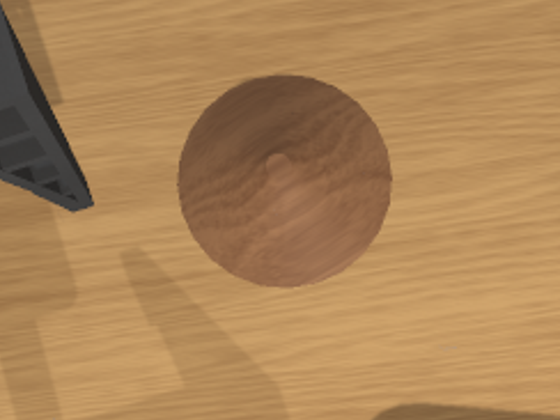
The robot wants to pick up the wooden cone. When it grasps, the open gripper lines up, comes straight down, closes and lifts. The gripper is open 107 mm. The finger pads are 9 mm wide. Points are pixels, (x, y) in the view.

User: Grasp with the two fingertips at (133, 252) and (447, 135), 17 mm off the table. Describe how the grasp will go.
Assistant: It slips out of the fingers as they lift.
